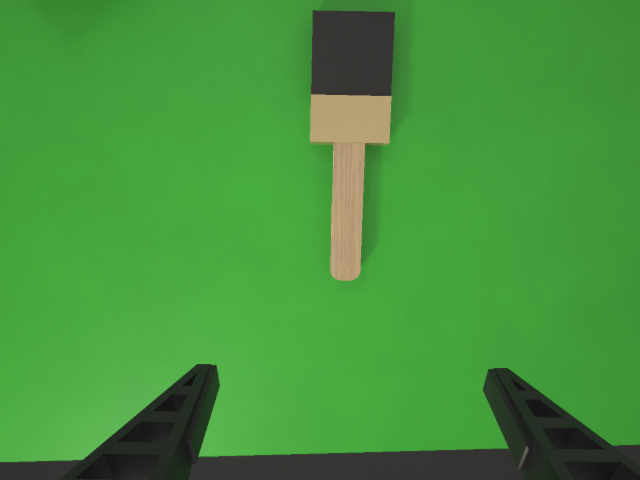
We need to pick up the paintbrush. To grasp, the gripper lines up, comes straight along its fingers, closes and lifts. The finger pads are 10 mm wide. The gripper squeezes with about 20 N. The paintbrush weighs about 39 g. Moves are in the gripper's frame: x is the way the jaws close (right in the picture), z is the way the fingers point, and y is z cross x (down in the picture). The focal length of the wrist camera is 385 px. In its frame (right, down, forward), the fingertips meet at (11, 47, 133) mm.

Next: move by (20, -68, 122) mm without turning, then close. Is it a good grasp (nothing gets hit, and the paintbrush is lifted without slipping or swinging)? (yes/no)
no

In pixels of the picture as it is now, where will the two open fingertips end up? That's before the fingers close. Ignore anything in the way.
(295, 112) and (464, 113)

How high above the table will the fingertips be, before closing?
22 mm

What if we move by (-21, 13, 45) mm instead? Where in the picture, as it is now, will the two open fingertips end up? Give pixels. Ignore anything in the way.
(201, 321) and (398, 323)

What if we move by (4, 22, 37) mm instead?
(253, 347) and (455, 350)
